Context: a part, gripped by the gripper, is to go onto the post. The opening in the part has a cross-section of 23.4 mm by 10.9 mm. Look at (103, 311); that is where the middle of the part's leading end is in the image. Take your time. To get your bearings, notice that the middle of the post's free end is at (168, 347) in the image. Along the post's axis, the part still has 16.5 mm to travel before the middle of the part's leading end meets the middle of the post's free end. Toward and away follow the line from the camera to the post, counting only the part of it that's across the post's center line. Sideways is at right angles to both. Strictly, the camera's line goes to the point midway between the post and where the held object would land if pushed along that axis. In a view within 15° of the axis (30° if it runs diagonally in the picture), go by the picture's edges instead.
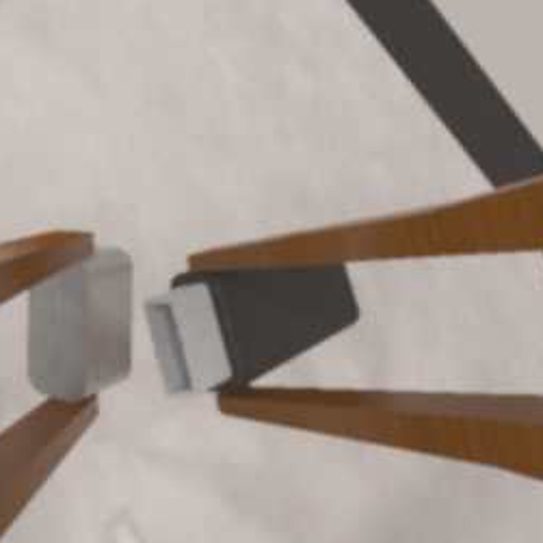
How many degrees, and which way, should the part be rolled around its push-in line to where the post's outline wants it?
17° counterclockwise.

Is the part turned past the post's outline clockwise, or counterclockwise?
clockwise

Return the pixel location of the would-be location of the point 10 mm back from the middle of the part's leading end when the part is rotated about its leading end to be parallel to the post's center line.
(69, 323)

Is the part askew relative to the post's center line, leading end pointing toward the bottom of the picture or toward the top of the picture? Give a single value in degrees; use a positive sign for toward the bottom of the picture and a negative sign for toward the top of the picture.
1

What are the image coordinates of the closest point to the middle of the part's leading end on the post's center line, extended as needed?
(118, 369)

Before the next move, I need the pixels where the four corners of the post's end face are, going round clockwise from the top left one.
(140, 300), (170, 295), (197, 397), (165, 398)

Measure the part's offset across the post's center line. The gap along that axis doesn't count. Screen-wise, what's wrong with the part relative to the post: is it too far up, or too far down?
It's too far up on the screen.

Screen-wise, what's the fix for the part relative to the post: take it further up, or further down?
Take it further down on the screen.

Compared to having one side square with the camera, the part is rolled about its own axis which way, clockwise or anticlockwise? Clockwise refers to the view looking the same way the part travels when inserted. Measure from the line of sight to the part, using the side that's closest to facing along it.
Clockwise

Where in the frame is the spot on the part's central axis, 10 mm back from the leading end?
(75, 320)

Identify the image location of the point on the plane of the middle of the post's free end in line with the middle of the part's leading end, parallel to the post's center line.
(152, 293)

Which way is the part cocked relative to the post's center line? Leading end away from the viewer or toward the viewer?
Away

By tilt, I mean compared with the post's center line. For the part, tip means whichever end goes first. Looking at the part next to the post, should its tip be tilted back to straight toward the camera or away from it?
Its tip should be tilted back toward the camera.
